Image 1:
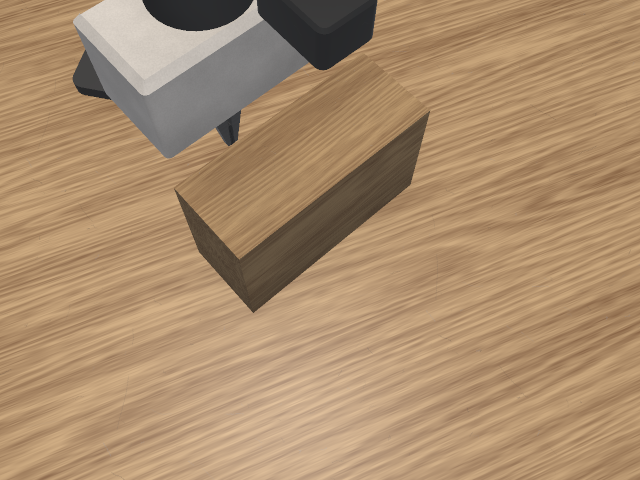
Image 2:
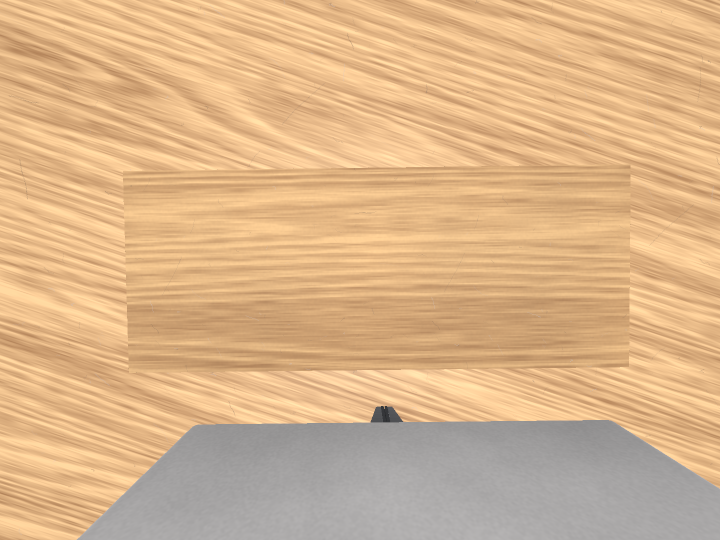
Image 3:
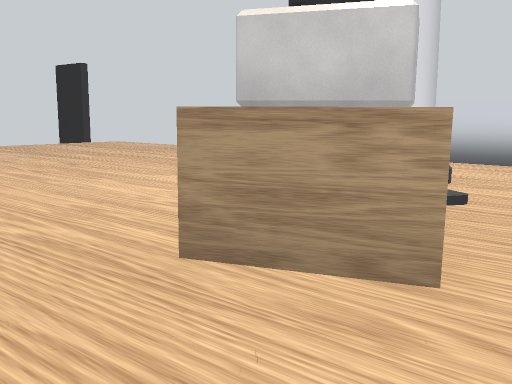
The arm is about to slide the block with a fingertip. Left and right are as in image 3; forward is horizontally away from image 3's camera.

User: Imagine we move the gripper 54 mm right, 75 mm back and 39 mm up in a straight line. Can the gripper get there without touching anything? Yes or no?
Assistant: No
